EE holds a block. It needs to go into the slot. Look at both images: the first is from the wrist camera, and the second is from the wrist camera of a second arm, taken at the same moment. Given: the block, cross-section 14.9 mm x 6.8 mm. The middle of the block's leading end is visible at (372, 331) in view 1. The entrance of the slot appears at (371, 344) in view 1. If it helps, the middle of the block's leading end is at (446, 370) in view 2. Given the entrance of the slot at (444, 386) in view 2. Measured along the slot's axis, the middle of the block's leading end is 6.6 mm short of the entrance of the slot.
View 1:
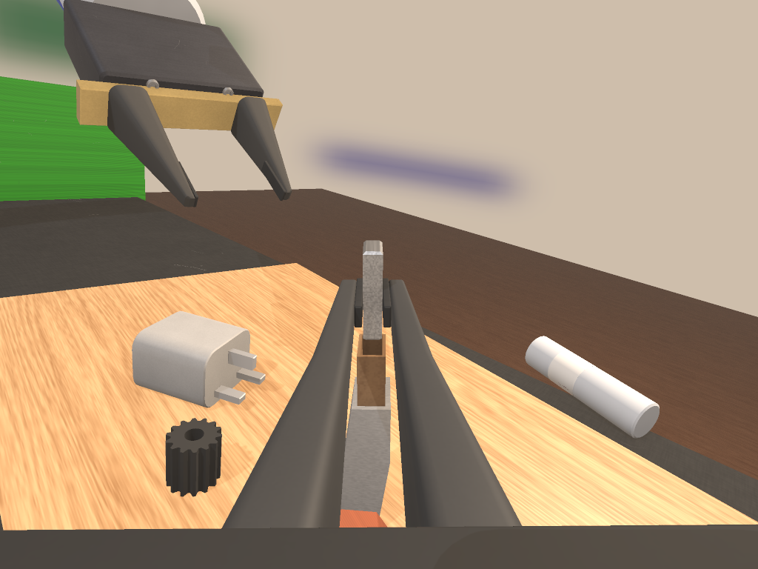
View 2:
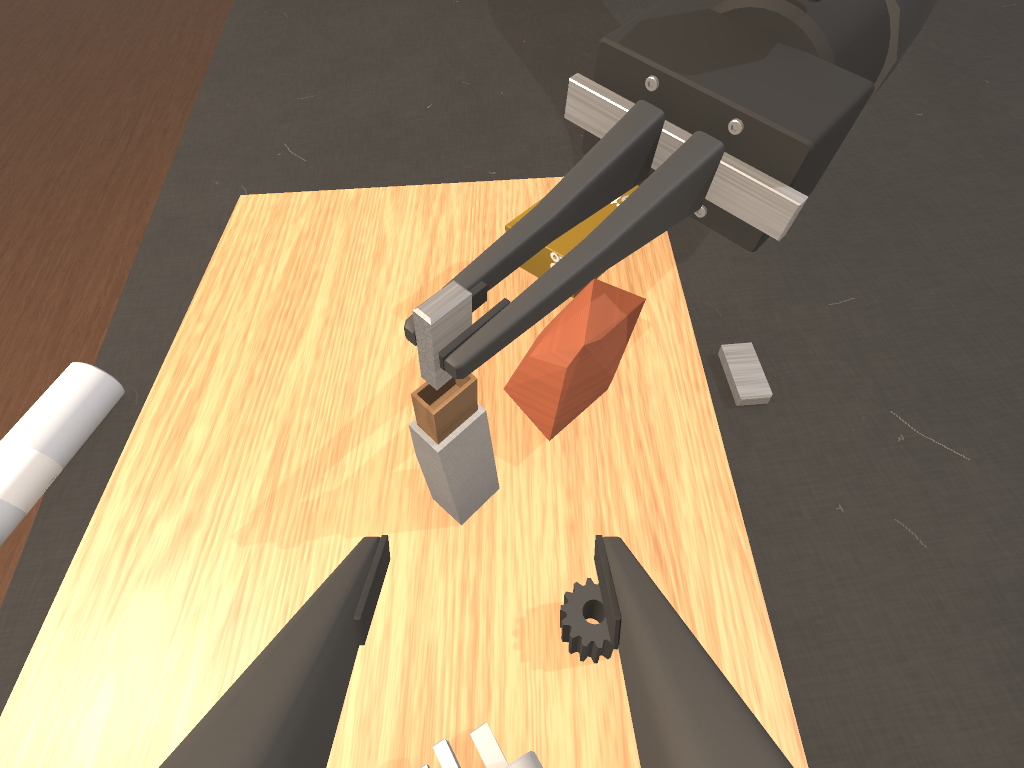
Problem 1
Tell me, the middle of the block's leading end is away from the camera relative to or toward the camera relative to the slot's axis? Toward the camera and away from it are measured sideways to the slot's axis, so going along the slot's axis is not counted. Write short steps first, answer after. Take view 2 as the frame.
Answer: View 2: leading end at (446, 370), slot at (444, 386)
View 1: leading end at (372, 331), slot at (371, 344)
Let g be the gap along the axis, d the offset away from view 2's camera, and s the offset to the right in view 2
s ≈ 1.3 mm
In view 2 it looks 4.6 mm out along the axis: 0.52 g + 0.86 d - 0.01 s = 4.6
In view 1 it looks 5.0 mm out along the axis: 0.89 g - 0.29 d - 0.36 s = 5.0
Solving: g = 6.6 mm, d = 1.4 mm
Final answer: Away
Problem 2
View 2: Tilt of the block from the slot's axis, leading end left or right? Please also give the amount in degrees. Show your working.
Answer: Leading end at (446, 370)
30 mm back along its center line: (443, 307)
If it were straight, that would be at (440, 309)
The difference has a component of 2.3 px right
At about 3.83 px/mm, that's 2.3 / 3.83 = 0.6 mm
Its back end leans asin(0.6 / 30) = 1° that way, so its leading end points left
Final answer: Left, 1°
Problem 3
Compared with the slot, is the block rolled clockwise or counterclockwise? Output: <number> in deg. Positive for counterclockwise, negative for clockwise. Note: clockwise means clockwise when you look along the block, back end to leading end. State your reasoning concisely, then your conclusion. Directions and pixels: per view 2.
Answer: Across its leading end, its midline runs from (431, 383) to (461, 358)
Matched to the slot, that would run from (431, 383) to (462, 358)
So it's rolled about 1° counterclockwise
Final answer: 1
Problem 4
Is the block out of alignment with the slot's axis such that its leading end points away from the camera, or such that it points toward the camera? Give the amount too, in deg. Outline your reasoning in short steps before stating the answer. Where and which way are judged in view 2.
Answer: Leading end at (446, 370)
30 mm back along its center line: (443, 307)
If it were straight, that would be at (440, 309)
The difference has a component of 1.9 px away from the camera
At about 3.0 px/mm, that's 1.9 / 3.0 = 0.6 mm
Its back end leans asin(0.6 / 30) = 1° that way, so its leading end points toward the camera
Final answer: Toward, 1°
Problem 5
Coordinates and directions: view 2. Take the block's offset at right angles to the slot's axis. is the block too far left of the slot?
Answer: no
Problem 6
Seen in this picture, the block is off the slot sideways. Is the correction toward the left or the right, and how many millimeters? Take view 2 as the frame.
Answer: Toward the left, 1.3 mm
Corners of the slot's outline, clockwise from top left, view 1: (362, 335), (382, 335), (382, 355), (360, 354)
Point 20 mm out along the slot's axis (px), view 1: (371, 295)
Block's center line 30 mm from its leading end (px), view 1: (372, 254)
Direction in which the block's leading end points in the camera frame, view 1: [-0.01, 0.93, 0.37]
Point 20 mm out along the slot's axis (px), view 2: (440, 350)
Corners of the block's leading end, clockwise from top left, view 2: (425, 378), (456, 353), (467, 362), (437, 388)
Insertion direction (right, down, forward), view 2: [-0.04, 0.52, 0.85]
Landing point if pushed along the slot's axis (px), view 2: (448, 381)
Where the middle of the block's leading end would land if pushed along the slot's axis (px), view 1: (372, 347)
